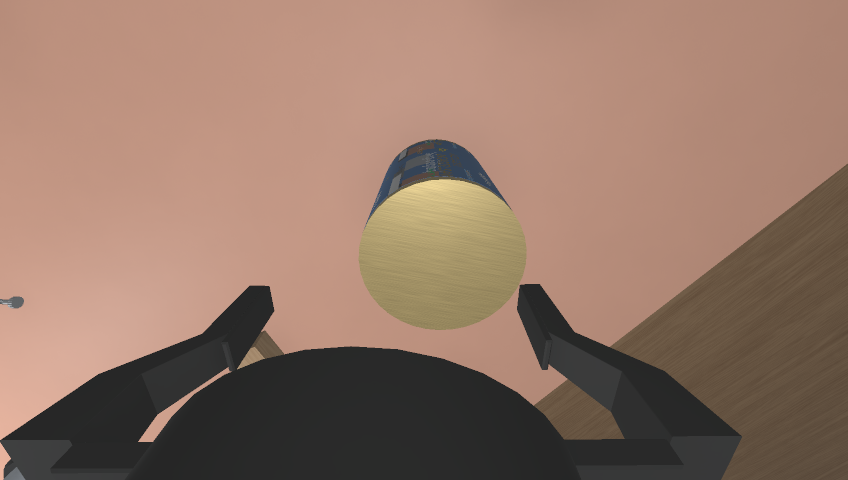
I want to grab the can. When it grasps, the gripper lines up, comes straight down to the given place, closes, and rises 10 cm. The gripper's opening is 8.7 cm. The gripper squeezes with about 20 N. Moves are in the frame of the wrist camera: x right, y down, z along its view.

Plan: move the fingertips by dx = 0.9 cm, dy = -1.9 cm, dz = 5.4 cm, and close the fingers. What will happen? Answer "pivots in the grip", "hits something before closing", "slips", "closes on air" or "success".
hits something before closing

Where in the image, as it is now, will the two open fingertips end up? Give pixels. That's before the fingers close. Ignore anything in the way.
(334, 243) and (507, 243)

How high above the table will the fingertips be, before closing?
8.7 cm

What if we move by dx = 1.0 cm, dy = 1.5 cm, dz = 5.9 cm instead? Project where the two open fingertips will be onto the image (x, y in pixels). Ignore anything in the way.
(339, 309) and (507, 308)

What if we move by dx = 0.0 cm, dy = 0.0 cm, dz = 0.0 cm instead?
(272, 298) and (518, 296)

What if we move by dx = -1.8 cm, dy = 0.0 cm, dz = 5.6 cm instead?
(283, 280) and (455, 279)

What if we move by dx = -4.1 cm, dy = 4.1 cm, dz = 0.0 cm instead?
(156, 414) and (402, 412)

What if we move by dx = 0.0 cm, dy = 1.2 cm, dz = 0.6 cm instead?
(278, 328) and (513, 327)

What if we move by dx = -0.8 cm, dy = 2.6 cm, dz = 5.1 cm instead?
(298, 334) and (474, 333)

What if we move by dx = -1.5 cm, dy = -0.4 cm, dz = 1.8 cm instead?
(253, 280) and (469, 279)
